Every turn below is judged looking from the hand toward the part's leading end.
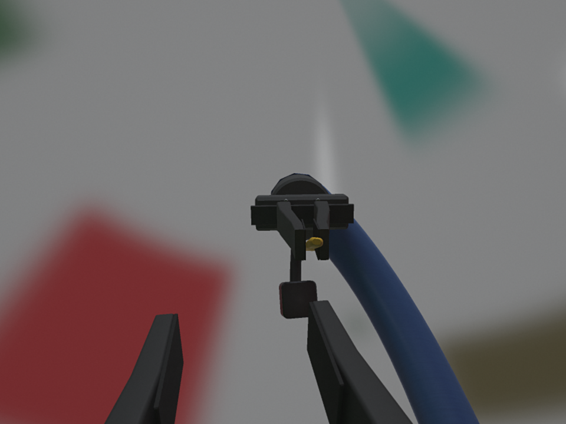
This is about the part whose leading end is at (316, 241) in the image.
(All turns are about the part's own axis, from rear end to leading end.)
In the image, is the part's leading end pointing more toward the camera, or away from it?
Toward
